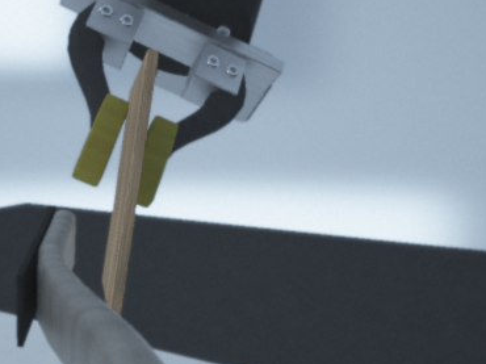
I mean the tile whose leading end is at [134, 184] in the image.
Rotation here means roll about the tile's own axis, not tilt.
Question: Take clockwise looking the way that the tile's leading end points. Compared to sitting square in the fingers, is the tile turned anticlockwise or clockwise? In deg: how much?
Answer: Clockwise, 14 degrees
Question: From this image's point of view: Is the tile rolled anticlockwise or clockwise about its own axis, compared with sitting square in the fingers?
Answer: Anticlockwise
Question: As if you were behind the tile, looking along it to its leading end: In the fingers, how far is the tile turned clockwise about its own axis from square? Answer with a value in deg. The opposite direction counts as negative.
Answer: 14
